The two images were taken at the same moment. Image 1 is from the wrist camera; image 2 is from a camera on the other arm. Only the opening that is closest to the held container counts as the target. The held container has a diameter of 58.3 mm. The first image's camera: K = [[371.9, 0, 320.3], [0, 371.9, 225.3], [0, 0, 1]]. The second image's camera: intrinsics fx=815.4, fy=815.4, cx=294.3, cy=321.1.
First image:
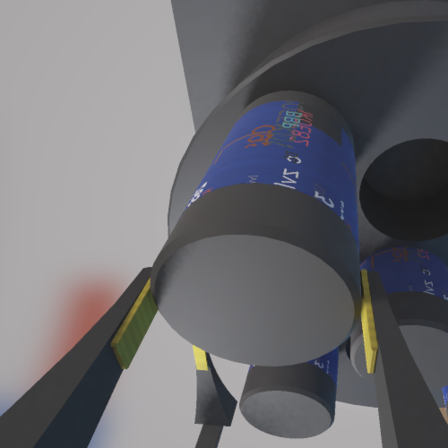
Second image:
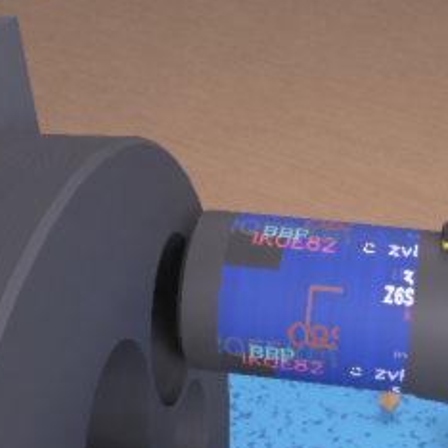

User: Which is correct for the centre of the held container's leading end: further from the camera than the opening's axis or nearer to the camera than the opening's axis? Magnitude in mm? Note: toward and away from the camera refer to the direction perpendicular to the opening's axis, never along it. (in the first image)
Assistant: 21 mm nearer
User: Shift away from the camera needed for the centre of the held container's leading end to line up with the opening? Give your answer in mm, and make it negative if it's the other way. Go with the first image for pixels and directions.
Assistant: +21
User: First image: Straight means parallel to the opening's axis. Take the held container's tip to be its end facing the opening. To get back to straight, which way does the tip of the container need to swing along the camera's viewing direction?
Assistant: Away from the camera
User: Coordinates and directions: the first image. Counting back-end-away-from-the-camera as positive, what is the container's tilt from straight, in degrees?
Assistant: 2 degrees
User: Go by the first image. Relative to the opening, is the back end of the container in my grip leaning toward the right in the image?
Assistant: Yes
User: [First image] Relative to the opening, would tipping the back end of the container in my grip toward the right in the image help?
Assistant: No
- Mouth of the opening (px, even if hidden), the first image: (294, 187)
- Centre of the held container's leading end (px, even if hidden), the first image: (293, 150)
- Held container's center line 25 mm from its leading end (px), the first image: (287, 177)
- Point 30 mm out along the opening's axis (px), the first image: (284, 219)
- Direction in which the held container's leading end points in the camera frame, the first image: [0.05, -0.61, 0.79]
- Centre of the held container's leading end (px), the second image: (197, 288)
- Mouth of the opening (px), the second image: (175, 319)
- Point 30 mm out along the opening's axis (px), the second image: (261, 323)
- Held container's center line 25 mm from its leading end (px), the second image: (264, 296)
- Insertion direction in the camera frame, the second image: [-0.99, -0.05, 0.10]
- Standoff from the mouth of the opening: 3 mm
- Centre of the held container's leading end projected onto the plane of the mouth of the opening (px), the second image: (188, 288)
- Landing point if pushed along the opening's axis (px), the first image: (294, 148)
